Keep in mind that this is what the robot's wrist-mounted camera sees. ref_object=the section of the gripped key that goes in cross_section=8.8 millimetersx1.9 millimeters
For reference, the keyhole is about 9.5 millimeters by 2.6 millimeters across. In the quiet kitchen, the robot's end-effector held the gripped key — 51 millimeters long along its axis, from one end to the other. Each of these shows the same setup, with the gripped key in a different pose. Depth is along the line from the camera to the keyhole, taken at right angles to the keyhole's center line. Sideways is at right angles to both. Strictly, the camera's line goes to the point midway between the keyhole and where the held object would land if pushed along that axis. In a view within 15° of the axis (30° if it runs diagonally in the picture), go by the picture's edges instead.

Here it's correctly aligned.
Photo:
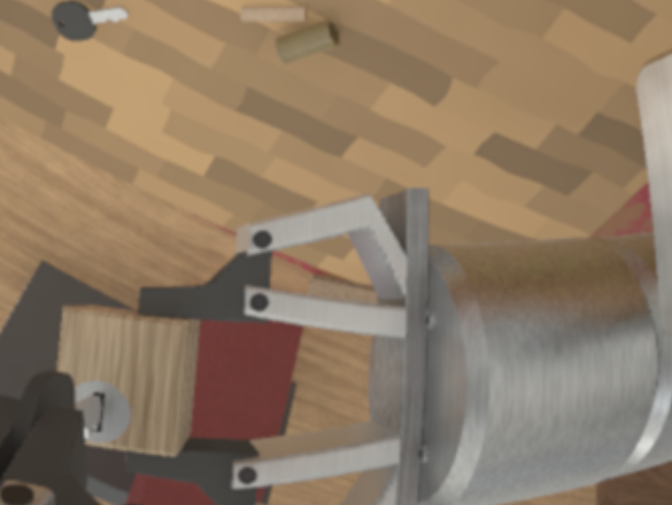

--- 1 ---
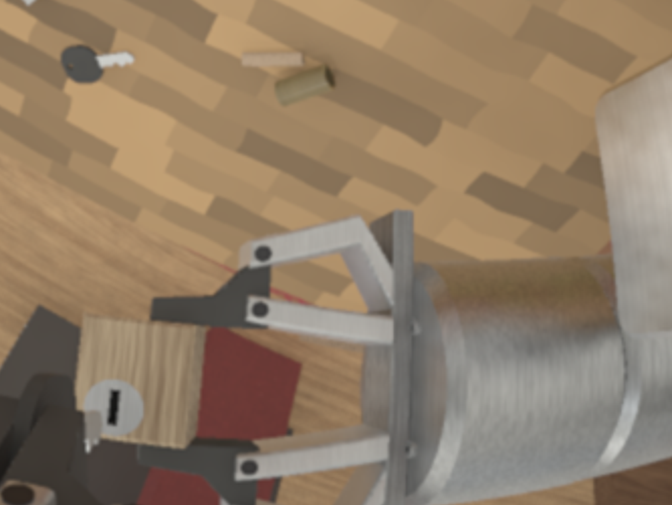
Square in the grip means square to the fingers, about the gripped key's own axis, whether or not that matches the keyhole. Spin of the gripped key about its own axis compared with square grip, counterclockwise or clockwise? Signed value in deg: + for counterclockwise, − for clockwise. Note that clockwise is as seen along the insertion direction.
1
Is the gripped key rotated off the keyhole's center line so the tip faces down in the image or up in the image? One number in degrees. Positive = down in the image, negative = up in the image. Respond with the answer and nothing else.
1
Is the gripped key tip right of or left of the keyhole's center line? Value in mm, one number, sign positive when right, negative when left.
0
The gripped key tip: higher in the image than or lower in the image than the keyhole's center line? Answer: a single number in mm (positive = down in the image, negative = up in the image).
3
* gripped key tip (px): [98, 428]
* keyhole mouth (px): [113, 407]
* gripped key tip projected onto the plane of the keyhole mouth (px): [115, 420]

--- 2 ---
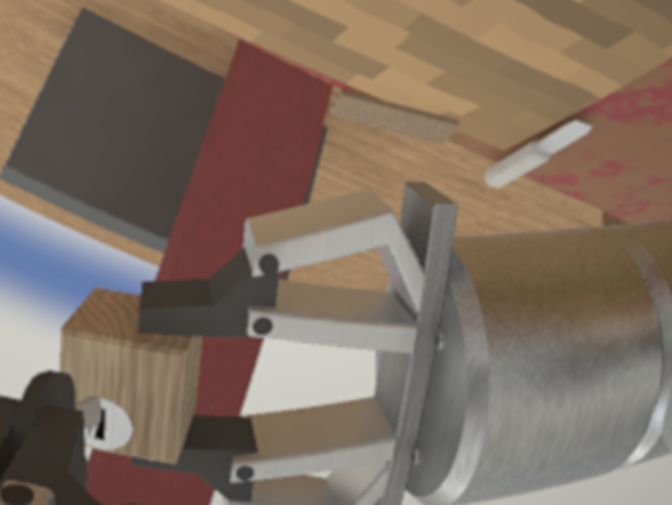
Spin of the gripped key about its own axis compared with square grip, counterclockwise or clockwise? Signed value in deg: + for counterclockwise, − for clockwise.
0
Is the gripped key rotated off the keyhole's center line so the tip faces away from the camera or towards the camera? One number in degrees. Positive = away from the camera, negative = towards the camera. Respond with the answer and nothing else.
21
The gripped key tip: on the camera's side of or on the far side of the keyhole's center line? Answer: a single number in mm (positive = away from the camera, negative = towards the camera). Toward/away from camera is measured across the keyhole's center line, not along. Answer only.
-6
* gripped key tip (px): [97, 412]
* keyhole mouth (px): [100, 424]
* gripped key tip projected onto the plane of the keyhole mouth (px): [101, 404]

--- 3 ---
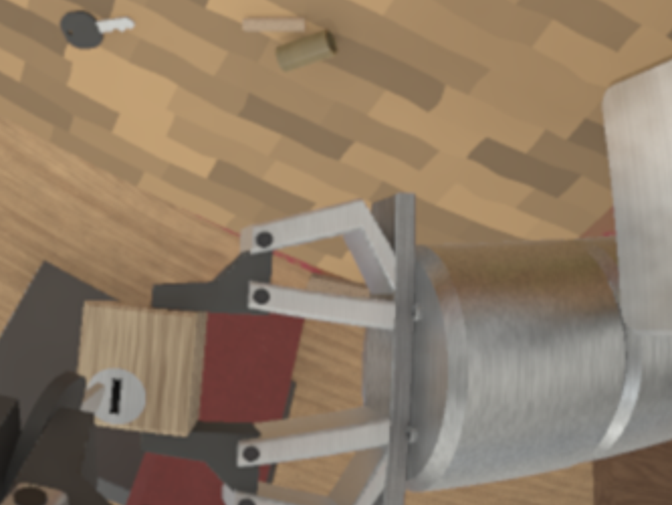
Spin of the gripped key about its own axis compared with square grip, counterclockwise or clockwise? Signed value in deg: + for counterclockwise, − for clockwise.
-14
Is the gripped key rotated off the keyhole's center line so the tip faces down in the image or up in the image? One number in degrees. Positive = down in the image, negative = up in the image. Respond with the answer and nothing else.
-5
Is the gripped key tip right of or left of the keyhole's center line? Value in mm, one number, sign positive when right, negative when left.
0
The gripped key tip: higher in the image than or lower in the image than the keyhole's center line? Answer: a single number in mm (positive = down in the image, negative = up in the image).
-2
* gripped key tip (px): [98, 397]
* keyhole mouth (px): [115, 396]
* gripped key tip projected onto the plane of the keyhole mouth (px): [116, 387]

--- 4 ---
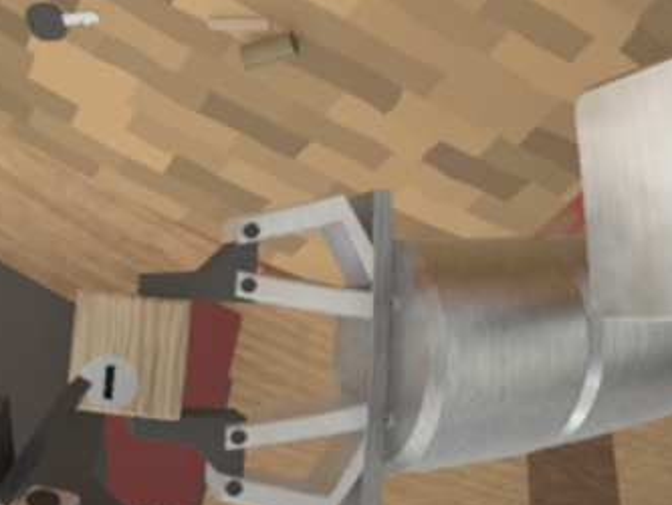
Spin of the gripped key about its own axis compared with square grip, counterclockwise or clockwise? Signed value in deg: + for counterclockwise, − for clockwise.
-25
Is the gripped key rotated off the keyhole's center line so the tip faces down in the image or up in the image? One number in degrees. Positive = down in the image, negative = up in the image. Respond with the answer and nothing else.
-5
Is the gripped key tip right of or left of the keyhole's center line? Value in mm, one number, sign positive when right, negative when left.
-3
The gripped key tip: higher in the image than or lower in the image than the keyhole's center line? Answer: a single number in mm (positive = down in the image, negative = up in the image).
1
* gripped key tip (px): [82, 395]
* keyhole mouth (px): [109, 382]
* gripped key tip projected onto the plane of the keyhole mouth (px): [97, 383]

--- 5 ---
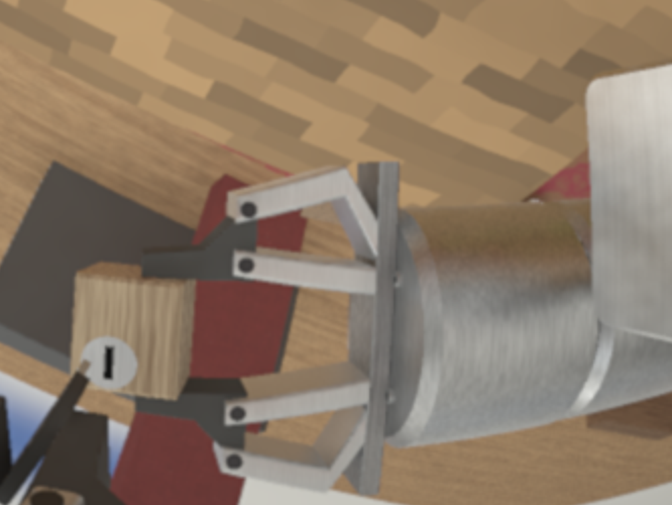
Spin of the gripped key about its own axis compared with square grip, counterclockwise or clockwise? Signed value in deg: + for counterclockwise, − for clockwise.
-28
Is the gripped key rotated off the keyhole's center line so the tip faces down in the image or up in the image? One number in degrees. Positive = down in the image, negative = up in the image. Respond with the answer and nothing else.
-5
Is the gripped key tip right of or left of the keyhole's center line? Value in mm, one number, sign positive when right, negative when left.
1
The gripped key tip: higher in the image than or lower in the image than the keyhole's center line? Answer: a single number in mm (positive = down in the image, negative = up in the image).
-5
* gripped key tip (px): [80, 371]
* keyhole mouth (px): [108, 363]
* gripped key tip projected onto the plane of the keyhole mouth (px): [110, 344]

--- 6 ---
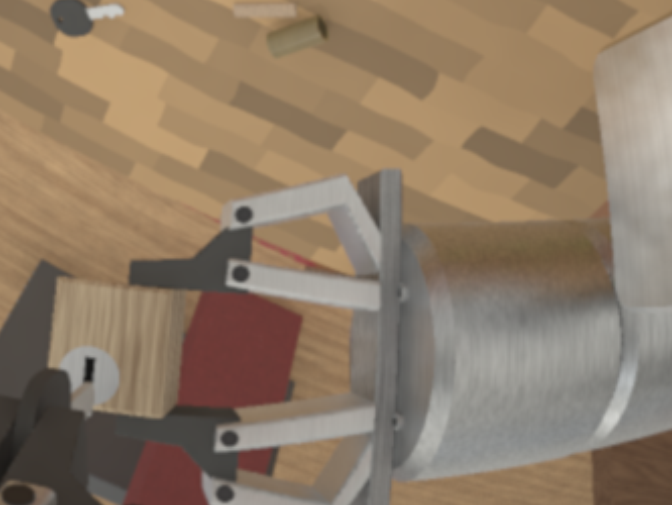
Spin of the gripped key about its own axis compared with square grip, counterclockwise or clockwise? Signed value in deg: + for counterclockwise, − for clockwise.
0
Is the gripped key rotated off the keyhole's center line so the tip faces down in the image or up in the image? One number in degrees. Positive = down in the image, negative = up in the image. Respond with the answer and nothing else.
-5
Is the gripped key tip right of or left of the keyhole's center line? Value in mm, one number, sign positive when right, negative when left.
3
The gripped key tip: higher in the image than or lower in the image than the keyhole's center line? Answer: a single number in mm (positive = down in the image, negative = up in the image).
4
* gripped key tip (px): [90, 398]
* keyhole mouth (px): [88, 375]
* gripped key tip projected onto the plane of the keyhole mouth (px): [101, 392]

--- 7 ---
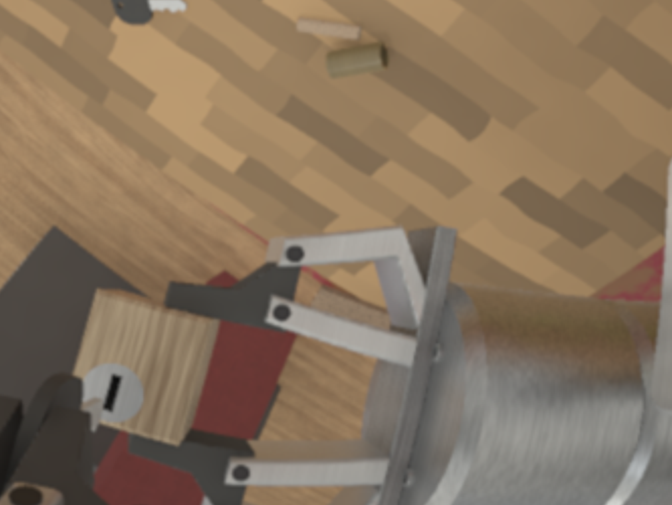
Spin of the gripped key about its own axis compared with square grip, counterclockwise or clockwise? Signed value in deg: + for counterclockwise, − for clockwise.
-10
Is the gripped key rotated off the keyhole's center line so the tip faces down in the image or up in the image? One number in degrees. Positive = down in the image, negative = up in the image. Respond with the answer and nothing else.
1
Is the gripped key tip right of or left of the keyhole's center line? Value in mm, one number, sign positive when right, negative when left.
-1
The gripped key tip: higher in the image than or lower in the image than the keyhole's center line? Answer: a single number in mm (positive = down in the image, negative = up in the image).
4
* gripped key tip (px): [97, 414]
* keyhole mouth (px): [112, 393]
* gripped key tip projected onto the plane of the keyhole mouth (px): [107, 407]
